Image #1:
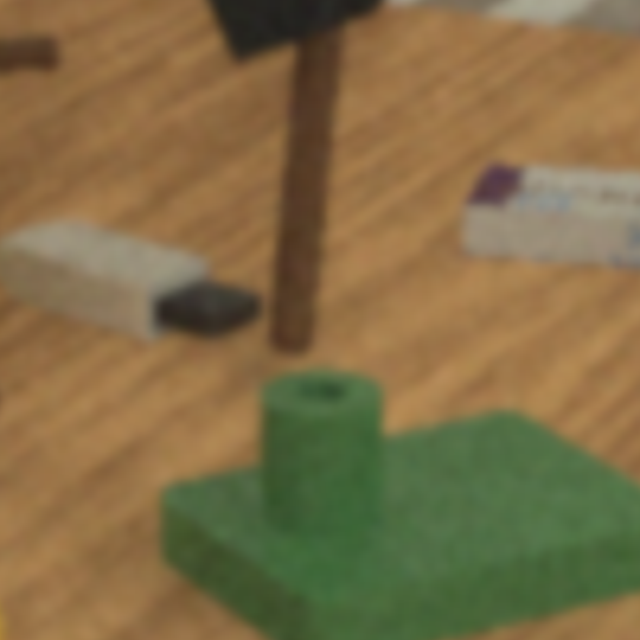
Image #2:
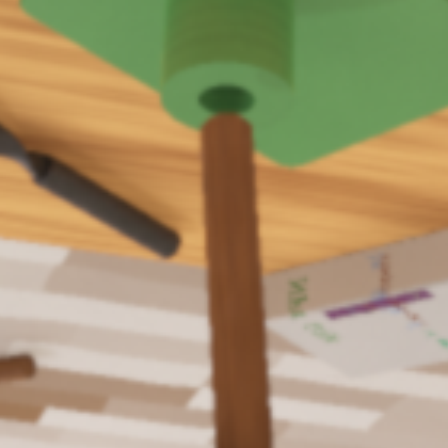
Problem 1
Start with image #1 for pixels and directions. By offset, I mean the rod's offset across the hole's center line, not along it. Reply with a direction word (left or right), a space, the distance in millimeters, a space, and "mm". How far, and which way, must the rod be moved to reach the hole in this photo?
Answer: right 4.4 mm
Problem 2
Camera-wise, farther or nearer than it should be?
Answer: Farther
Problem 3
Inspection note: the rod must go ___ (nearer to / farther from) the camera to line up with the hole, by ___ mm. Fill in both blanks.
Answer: Nearer to, 1.0 mm
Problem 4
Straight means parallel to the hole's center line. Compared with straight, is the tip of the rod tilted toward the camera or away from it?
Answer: The tip is tilted 3° toward the camera.
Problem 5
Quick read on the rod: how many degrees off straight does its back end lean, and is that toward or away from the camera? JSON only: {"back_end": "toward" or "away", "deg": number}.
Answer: {"back_end": "away", "deg": 3}
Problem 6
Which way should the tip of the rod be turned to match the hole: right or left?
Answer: Right
